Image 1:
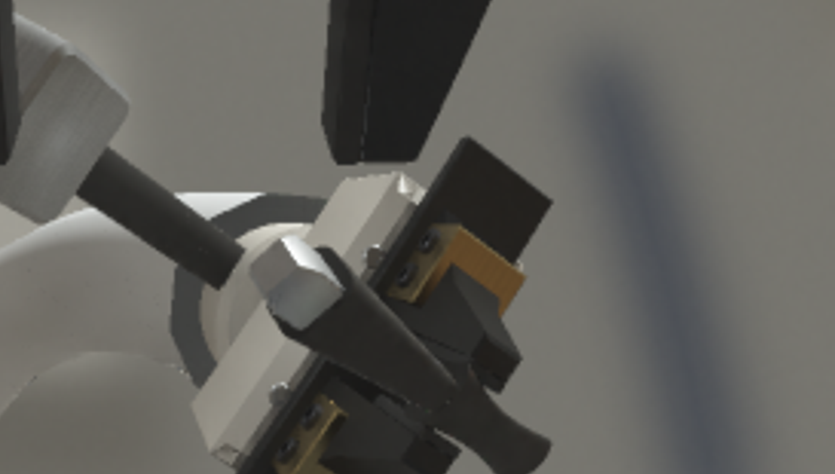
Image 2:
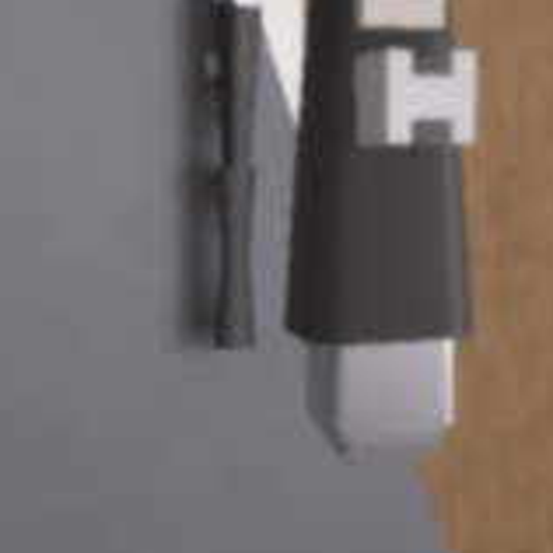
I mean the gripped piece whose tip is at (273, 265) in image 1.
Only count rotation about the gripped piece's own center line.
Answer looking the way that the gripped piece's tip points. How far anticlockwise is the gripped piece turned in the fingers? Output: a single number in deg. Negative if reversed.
19

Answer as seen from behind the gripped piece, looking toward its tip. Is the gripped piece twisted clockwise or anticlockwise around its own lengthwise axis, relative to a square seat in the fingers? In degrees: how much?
19° anticlockwise
